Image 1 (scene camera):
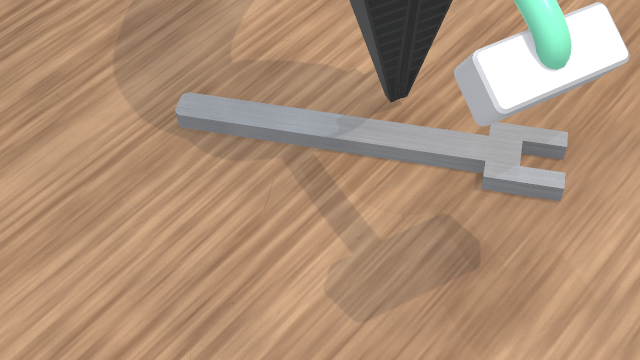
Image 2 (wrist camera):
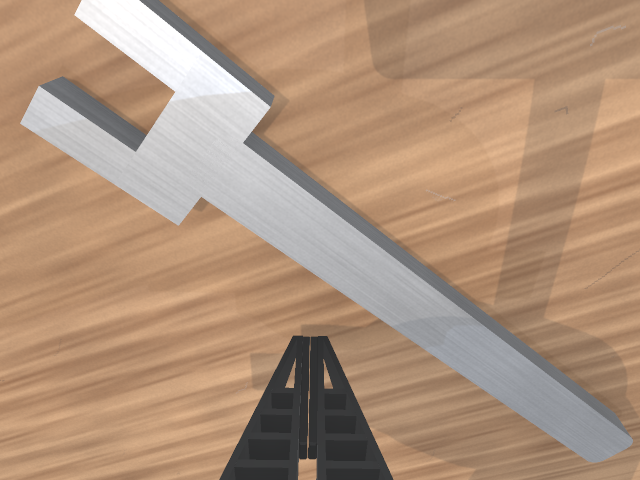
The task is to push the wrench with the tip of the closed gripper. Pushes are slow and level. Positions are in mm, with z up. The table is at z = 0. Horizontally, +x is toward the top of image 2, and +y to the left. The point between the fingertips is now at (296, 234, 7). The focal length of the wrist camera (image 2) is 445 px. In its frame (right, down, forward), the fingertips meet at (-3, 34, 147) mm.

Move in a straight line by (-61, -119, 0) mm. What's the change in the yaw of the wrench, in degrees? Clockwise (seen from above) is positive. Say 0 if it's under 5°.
0
